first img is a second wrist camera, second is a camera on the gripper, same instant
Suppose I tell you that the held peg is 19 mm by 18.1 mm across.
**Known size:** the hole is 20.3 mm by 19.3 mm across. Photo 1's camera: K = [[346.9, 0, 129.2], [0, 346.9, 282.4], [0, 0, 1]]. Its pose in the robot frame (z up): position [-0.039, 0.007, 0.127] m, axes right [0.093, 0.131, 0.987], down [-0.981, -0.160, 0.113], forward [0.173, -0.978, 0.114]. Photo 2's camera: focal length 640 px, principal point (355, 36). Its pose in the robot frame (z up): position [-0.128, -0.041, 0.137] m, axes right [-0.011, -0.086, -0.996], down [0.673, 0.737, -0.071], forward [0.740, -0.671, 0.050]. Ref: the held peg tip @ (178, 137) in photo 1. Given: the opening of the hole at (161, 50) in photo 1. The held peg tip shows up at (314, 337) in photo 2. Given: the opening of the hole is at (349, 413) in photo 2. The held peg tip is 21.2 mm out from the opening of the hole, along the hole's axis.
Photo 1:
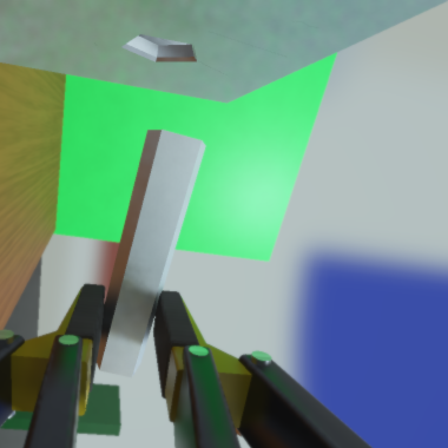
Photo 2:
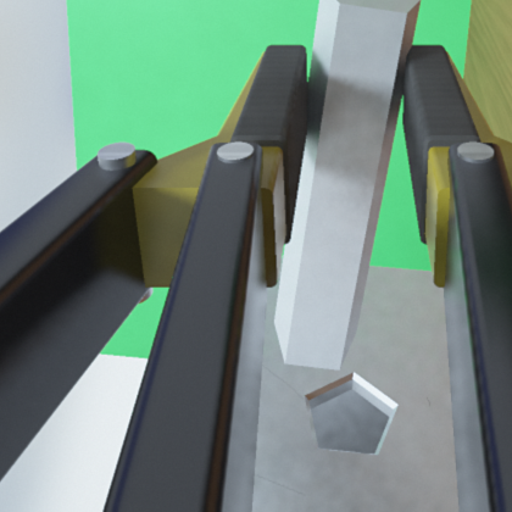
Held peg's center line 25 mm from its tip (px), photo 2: (330, 245)

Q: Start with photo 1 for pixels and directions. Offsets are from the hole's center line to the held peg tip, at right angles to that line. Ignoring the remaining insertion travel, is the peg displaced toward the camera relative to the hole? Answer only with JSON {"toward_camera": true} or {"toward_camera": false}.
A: {"toward_camera": false}

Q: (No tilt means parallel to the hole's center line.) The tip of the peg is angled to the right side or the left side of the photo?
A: It is angled to the right side.

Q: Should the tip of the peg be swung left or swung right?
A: It should be swung left.
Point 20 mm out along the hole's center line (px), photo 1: (149, 127)
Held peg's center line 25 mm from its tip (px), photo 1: (156, 217)
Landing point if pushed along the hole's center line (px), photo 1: (192, 56)
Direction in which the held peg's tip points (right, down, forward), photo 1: [0.24, -0.92, -0.31]
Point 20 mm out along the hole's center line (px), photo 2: (354, 346)

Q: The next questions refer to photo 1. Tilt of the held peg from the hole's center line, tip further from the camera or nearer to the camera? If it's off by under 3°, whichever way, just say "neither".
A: neither
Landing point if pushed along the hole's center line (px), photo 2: (311, 409)

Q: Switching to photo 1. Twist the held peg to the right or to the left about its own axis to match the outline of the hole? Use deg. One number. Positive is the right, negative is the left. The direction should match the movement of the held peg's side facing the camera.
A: 4

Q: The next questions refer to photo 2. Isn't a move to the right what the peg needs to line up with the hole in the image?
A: Yes

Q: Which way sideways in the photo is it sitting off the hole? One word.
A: left
